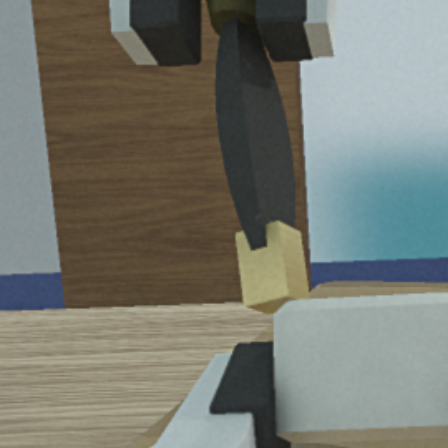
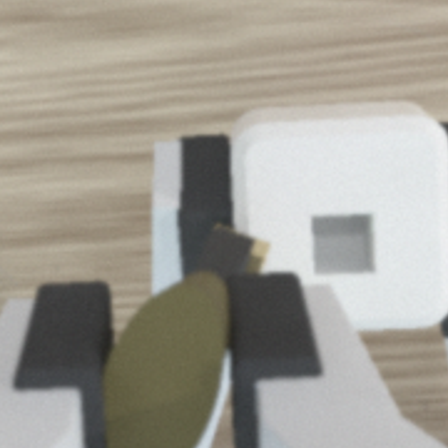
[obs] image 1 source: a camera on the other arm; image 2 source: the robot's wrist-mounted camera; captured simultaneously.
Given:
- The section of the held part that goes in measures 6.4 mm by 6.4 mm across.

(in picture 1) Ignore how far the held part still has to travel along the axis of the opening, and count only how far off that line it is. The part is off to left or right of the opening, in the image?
Left

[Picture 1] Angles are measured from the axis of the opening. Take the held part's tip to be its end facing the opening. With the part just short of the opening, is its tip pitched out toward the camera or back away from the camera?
Out toward the camera

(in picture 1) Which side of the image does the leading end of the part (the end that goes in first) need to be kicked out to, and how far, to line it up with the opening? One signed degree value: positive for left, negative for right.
6°

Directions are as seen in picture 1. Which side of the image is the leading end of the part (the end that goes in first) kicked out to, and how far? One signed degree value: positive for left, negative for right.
-6°
